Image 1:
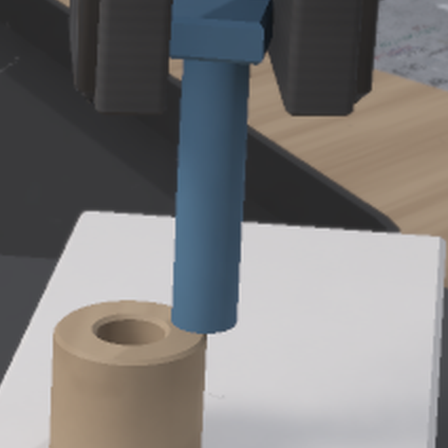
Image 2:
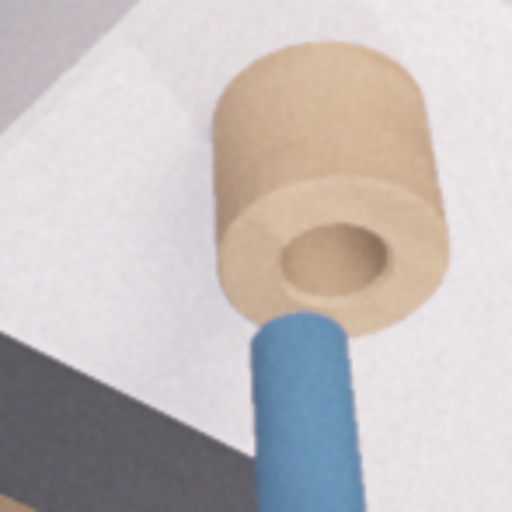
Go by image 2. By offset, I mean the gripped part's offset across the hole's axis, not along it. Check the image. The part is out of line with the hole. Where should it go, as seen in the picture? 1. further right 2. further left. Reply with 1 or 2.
1
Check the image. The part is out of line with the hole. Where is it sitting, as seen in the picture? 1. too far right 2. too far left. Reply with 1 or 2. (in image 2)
2
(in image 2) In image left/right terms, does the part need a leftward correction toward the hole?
No
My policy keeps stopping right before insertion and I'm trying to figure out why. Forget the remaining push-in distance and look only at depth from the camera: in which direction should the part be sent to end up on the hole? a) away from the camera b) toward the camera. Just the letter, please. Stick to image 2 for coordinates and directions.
b
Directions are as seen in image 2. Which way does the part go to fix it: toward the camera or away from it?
Toward the camera, 6.8 mm.
